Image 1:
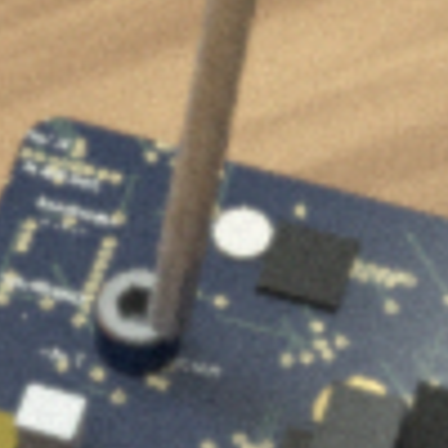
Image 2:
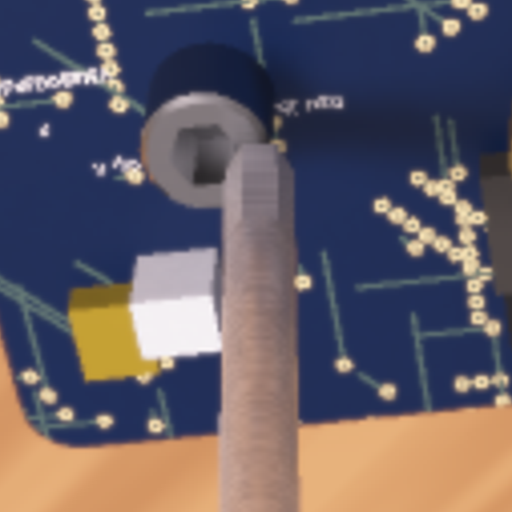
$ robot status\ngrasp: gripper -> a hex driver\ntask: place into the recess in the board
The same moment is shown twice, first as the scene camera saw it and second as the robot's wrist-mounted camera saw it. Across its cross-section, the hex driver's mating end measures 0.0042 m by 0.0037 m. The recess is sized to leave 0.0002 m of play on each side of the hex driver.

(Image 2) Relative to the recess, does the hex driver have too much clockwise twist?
Yes.

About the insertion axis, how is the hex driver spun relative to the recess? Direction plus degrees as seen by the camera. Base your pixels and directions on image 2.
CW 9.6°

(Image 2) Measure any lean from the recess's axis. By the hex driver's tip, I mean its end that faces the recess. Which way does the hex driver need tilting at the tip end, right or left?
Right

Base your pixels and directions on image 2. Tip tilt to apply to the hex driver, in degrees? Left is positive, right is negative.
-2.8°

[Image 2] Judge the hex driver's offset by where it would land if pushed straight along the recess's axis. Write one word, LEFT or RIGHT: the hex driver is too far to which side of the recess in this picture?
RIGHT

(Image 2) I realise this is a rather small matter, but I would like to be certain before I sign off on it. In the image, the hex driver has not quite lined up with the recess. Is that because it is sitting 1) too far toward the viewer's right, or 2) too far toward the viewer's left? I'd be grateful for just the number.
1

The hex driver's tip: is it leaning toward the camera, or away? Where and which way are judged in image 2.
away

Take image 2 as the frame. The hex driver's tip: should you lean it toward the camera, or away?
toward

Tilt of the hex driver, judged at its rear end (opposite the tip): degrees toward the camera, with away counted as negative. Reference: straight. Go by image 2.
6.9°
